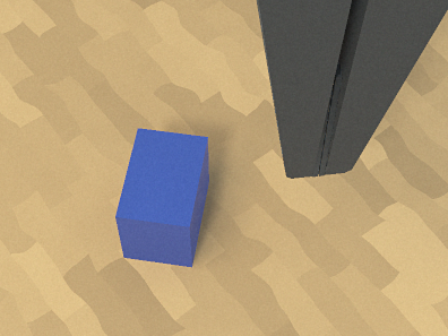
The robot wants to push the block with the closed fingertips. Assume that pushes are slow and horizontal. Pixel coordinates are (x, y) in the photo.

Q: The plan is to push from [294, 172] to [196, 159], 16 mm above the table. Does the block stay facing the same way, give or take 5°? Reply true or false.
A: false
